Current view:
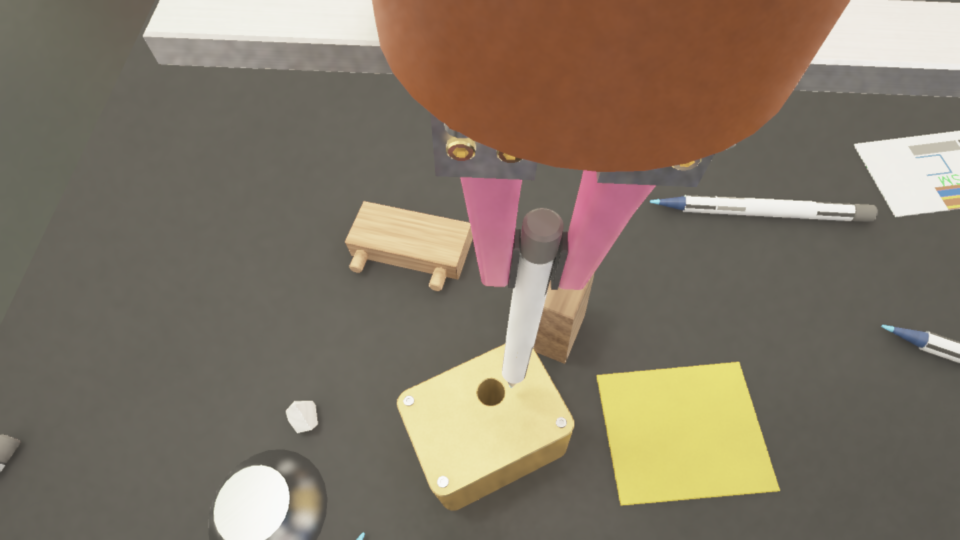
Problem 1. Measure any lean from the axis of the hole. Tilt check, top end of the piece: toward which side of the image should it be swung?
Left
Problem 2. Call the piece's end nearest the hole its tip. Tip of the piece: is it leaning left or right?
Left.
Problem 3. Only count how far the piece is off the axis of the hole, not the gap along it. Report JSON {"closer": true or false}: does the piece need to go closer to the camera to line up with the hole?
{"closer": false}
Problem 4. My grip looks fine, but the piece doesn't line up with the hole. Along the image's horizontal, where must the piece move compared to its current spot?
To the left of it.
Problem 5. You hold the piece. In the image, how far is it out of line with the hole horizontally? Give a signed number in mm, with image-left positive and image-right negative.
-8.6 mm
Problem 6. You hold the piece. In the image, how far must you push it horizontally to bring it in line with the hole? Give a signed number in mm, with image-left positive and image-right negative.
+8.6 mm
